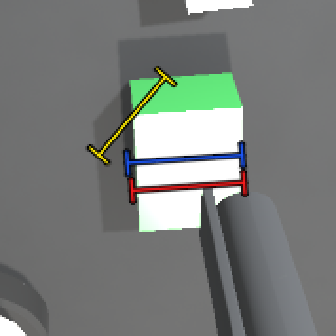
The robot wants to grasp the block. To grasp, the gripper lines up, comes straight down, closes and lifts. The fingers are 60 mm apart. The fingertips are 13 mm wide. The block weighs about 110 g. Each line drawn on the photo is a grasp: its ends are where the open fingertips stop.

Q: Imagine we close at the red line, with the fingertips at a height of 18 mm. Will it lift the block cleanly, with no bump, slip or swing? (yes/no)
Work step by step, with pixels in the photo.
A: Open fingertips: [132, 190] and [244, 182]
Way in: clear.
The fingers overlap it by 10 mm from their tips.
Width at the pads: 52 mm
Once gripped, the pads press on it head-on.
Weight: about 110 g
Center of mass: [185, 153], 20 mm horizontally from the middle of where it's gripped
The pads can hold that.
Answer: yes
